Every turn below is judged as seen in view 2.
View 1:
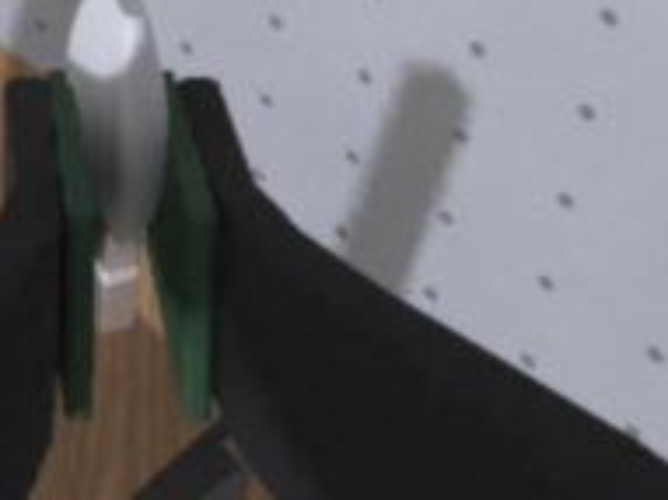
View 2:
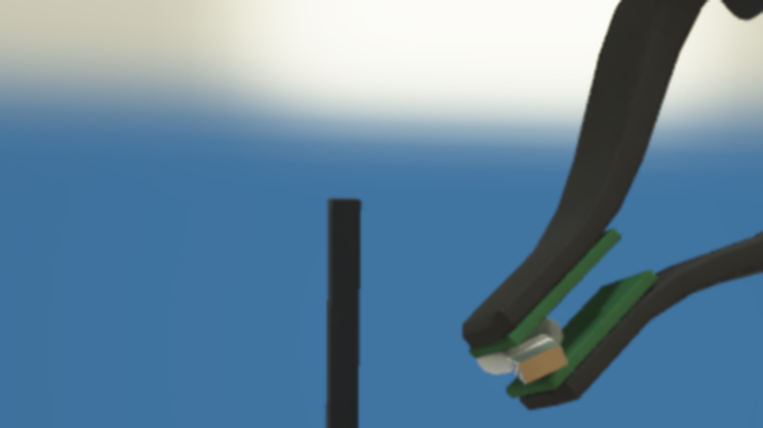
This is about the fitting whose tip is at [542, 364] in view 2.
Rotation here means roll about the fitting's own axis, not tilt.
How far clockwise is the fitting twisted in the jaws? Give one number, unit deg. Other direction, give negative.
17.9

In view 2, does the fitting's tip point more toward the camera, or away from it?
toward
